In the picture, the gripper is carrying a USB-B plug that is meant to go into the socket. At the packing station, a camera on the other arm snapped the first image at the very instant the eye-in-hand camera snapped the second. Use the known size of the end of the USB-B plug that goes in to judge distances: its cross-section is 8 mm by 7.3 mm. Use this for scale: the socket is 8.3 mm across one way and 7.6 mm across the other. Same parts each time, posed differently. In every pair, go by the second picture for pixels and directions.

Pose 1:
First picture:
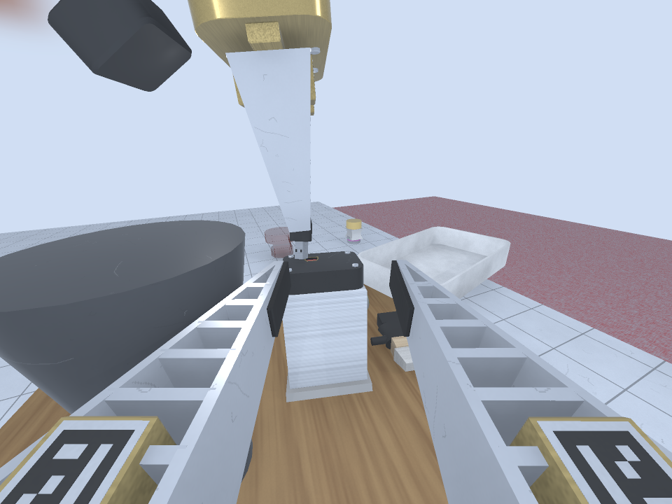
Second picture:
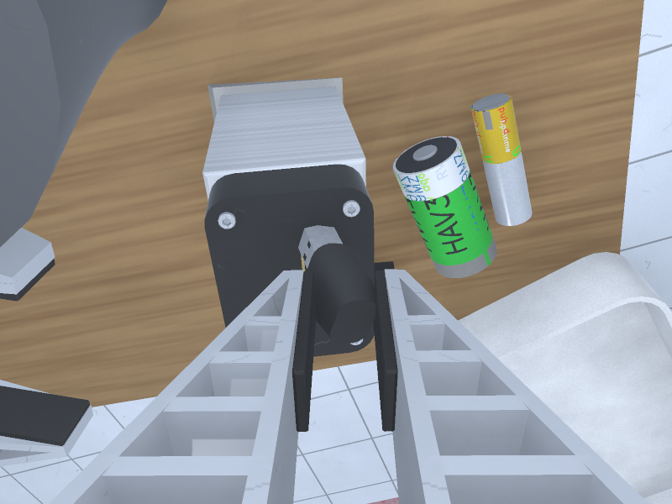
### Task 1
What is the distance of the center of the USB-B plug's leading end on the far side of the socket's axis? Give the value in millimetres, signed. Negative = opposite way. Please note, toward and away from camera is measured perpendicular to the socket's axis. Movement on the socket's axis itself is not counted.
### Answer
-7.4

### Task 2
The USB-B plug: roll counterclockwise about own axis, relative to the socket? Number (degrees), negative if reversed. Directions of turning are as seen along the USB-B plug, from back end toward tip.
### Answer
-20

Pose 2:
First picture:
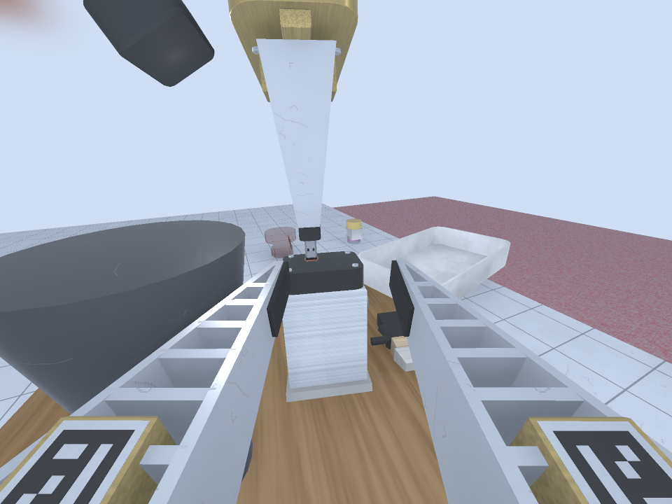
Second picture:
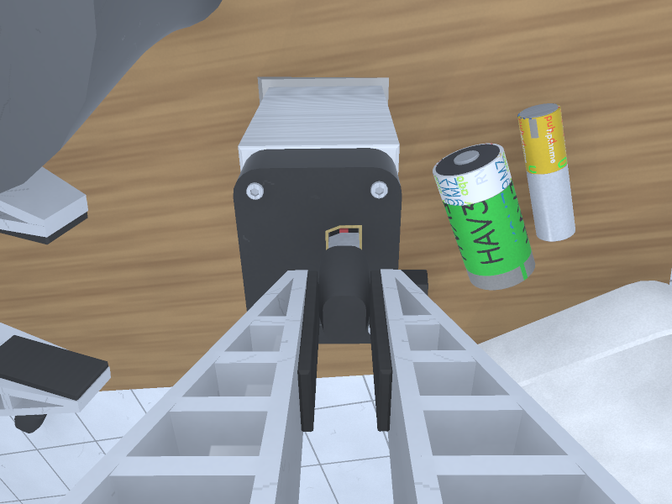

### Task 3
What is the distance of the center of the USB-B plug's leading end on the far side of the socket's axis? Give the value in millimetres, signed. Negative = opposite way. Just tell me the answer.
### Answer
0.0

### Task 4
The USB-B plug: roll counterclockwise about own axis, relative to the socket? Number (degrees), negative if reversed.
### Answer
0
